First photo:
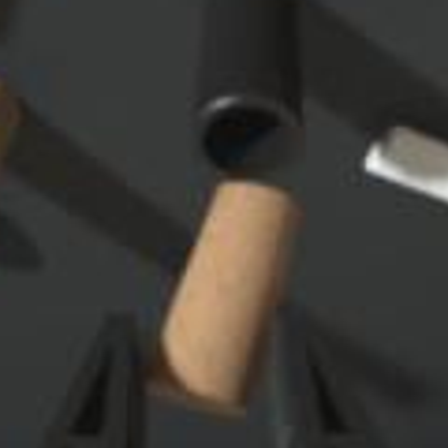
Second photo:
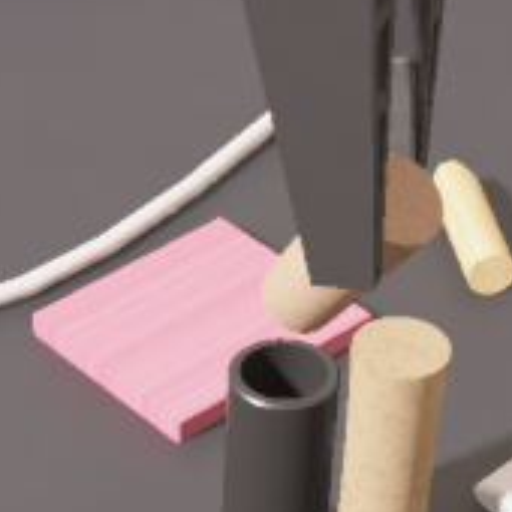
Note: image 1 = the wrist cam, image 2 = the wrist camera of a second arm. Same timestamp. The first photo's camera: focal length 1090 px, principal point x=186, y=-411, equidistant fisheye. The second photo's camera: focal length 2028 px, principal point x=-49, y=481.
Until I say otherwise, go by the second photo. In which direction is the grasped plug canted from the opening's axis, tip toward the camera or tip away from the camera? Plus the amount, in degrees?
Away, 23°

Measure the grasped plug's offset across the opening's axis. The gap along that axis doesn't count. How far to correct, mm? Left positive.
1 mm

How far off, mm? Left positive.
-1 mm

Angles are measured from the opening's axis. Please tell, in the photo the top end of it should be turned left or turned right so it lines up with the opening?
left

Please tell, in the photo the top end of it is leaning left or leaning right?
right
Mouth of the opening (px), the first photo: x=247, y=142
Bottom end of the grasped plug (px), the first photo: x=258, y=200
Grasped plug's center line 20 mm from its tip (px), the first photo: x=220, y=323
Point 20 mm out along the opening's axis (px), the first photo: x=244, y=223
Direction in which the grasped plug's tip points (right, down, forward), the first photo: [0.29, -0.59, 0.75]
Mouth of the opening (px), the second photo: x=283, y=371
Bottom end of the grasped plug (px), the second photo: x=297, y=298
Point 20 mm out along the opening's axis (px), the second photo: x=290, y=269
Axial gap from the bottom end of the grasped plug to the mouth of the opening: 13 mm
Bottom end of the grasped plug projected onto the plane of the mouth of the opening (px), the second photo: x=293, y=365
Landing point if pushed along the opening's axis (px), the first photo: x=259, y=147

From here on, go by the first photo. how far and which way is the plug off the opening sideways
2 mm right

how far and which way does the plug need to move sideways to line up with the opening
2 mm left
